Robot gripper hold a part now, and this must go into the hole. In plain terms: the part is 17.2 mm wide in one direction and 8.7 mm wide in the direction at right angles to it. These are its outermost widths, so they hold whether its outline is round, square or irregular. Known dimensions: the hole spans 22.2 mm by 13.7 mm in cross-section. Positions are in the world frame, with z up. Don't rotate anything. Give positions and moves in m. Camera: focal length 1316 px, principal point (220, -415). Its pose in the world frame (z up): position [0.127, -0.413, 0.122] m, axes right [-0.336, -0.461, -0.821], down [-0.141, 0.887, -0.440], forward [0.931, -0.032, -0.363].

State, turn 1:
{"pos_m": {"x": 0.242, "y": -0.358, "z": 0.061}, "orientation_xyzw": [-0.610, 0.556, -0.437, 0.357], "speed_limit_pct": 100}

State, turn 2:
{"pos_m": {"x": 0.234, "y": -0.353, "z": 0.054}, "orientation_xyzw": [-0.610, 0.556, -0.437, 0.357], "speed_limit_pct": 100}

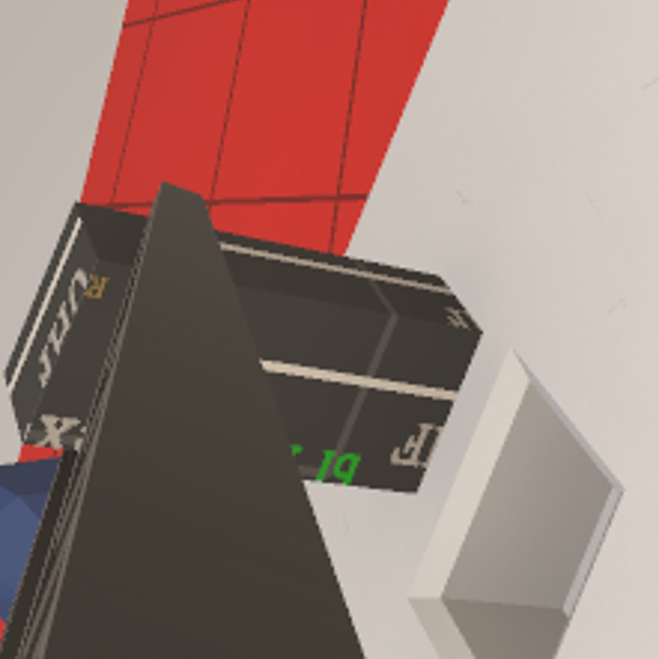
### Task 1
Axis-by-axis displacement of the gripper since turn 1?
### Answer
{"x": -0.008, "y": 0.005, "z": -0.007}
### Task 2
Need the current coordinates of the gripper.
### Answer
{"x": 0.234, "y": -0.353, "z": 0.054}
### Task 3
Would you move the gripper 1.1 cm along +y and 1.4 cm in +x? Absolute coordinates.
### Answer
{"x": 0.248, "y": -0.342, "z": 0.054}
